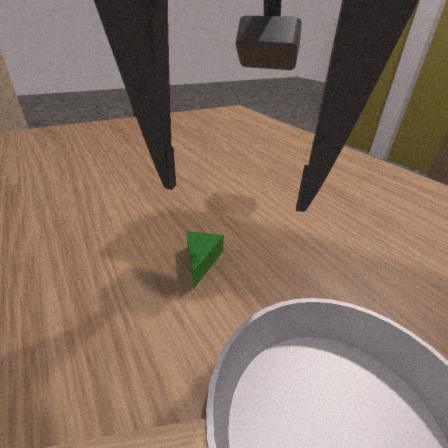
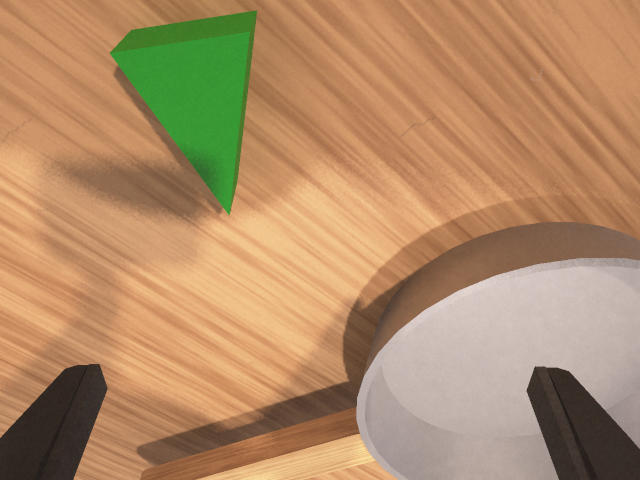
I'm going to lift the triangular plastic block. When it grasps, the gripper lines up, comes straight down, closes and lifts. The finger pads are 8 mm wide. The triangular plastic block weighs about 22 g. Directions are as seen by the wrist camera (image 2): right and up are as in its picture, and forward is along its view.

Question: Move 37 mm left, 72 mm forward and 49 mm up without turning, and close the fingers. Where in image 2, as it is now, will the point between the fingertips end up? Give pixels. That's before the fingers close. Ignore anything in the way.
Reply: (209, 183)

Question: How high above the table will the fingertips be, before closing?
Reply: 9 mm

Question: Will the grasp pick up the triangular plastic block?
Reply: Yes

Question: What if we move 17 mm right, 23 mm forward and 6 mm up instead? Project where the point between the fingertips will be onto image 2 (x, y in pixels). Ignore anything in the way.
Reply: (385, 330)

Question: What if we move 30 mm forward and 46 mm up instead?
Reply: (317, 178)

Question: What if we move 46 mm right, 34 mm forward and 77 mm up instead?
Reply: (485, 64)

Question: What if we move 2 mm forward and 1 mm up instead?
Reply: (317, 367)
